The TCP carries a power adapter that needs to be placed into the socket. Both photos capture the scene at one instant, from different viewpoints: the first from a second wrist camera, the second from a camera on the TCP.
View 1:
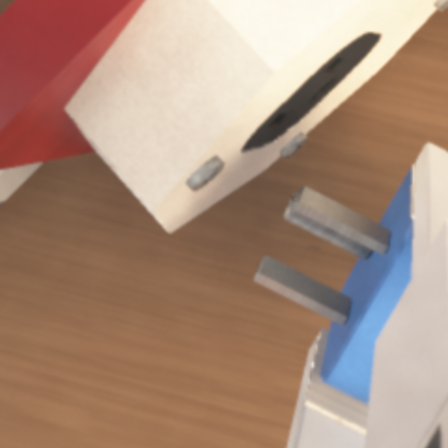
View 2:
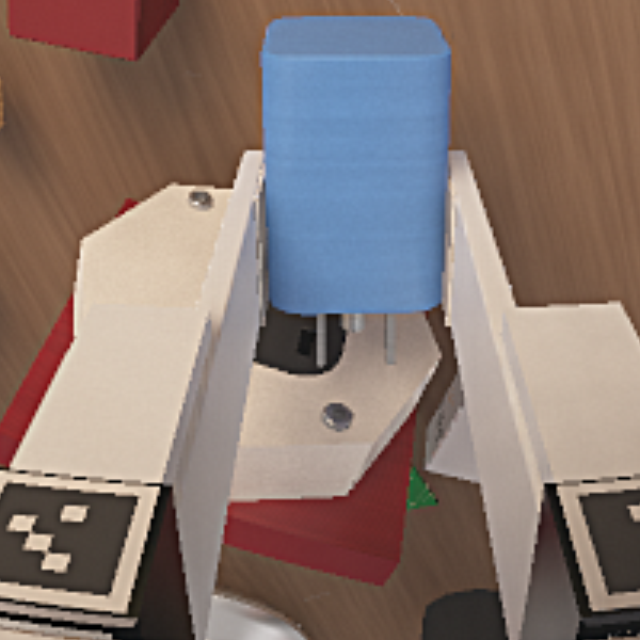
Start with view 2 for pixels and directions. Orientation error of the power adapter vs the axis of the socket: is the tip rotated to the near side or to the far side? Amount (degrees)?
11° to the near side
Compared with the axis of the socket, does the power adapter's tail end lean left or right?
Left
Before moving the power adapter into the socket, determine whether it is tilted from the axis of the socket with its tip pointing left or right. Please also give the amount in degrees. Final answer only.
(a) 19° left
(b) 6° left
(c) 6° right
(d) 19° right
d
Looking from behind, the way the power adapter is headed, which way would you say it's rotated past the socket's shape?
Counterclockwise.
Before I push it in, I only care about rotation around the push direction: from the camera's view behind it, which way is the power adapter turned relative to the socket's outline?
Counterclockwise
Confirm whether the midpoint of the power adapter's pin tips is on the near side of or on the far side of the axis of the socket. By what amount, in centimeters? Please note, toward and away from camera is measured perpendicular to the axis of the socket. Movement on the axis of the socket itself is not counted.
1.28 cm to the near side
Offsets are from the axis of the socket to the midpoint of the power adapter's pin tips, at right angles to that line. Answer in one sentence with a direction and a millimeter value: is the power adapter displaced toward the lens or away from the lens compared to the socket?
It is displaced 12.8 mm toward the lens.
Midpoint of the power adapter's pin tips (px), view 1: [283, 218]
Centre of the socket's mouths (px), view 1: [314, 91]
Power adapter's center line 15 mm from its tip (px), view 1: [370, 263]
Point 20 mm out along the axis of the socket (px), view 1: [396, 180]
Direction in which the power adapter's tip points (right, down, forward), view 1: [-0.88, -0.47, -0.09]
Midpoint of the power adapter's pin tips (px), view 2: [354, 342]
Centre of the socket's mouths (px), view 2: [282, 316]
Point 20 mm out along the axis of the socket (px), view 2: [305, 248]
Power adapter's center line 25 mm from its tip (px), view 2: [354, 226]
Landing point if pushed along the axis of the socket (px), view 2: [336, 383]
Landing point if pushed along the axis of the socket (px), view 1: [227, 157]
